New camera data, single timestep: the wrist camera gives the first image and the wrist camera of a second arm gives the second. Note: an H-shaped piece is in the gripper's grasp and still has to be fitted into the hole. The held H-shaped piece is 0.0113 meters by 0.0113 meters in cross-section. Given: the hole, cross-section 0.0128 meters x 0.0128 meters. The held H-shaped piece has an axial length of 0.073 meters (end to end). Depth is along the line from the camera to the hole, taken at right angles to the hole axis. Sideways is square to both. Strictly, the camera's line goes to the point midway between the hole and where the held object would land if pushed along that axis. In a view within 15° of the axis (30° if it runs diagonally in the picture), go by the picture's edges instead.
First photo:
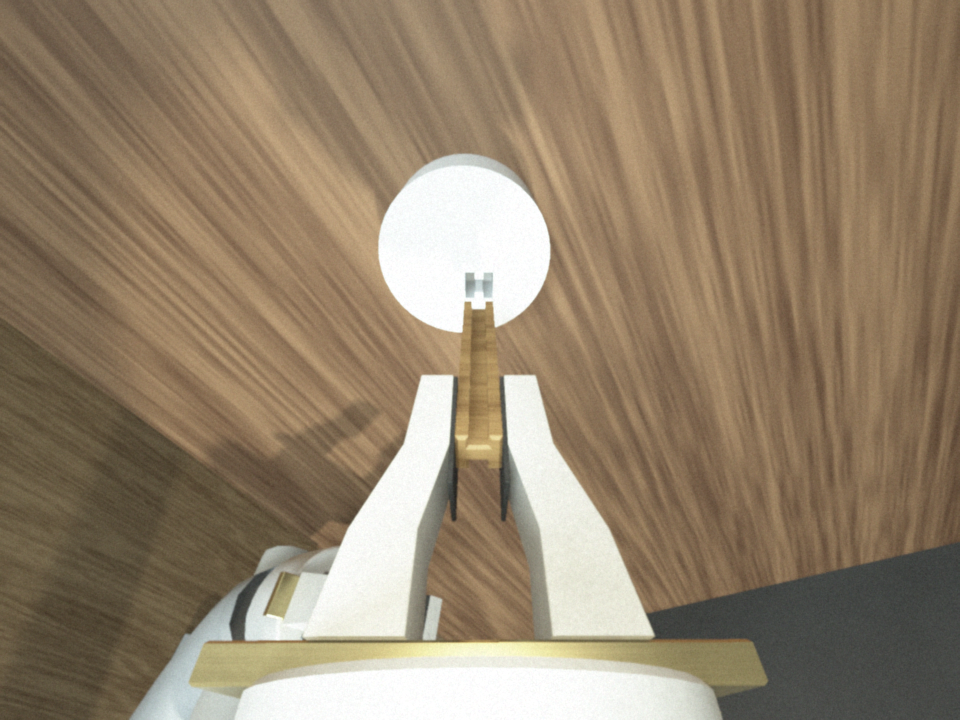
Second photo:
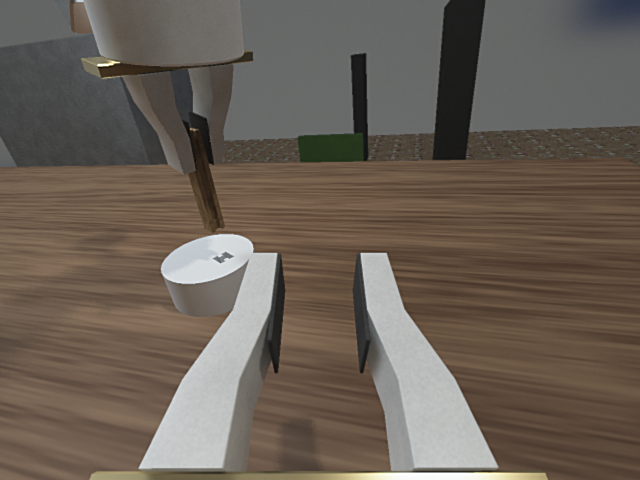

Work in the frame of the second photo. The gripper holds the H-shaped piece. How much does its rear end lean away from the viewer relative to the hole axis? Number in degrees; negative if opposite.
0.0
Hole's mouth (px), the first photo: [479, 285]
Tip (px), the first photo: [478, 313]
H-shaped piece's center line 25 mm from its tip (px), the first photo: [478, 347]
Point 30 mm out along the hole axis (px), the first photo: [479, 318]
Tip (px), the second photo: [215, 228]
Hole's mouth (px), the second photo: [223, 257]
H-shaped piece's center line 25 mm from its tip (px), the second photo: [206, 198]
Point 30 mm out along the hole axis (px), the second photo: [213, 224]
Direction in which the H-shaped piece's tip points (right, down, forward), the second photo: [0.09, 0.87, 0.49]
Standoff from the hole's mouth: 26 mm
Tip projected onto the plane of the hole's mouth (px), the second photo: [223, 257]
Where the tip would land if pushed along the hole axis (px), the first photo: [478, 285]
